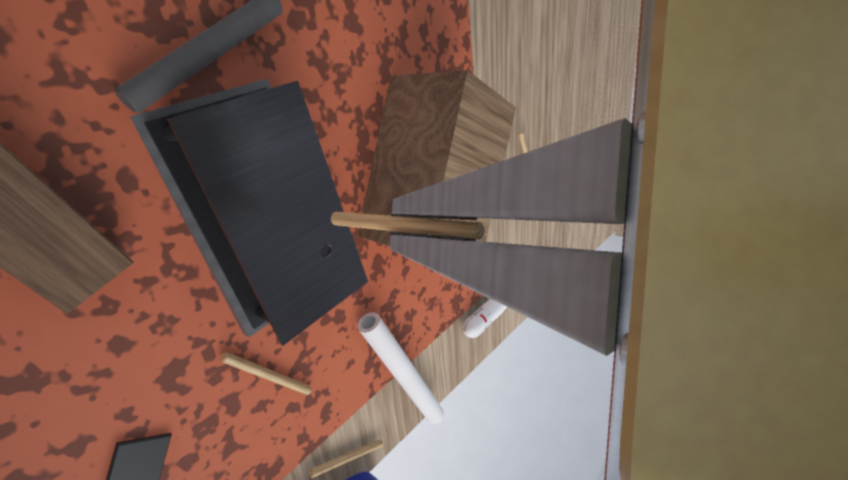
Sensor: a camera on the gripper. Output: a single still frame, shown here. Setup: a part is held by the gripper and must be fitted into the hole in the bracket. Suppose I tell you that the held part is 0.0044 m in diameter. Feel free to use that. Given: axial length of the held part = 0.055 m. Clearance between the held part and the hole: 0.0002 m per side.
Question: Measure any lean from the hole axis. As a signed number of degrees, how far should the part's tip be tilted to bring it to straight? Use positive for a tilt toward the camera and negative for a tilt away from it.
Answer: -4°

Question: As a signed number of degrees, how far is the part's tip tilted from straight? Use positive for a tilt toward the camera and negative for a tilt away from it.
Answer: +4°

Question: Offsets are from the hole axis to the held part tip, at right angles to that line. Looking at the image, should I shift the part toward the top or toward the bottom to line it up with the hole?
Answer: Shift it toward the bottom of the image.

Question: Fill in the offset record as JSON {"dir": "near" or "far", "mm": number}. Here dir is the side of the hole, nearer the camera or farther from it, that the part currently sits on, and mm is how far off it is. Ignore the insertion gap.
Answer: {"dir": "near", "mm": 20}

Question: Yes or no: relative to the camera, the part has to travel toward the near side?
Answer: No

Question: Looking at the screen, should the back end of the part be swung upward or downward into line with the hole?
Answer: downward

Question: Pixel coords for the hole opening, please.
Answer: (326, 250)

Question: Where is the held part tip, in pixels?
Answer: (335, 218)

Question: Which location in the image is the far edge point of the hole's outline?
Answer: (331, 251)

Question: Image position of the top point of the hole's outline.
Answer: (327, 245)

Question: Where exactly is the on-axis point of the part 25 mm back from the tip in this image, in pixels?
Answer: (392, 223)

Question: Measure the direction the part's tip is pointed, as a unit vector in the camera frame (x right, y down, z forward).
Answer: [-0.79, -0.09, 0.60]

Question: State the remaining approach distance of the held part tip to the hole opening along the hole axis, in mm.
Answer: 27 mm

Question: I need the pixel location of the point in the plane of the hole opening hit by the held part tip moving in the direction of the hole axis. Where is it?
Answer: (290, 210)

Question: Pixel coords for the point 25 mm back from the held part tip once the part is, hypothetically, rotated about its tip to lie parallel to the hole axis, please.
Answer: (387, 227)

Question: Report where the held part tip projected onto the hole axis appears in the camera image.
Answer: (370, 262)
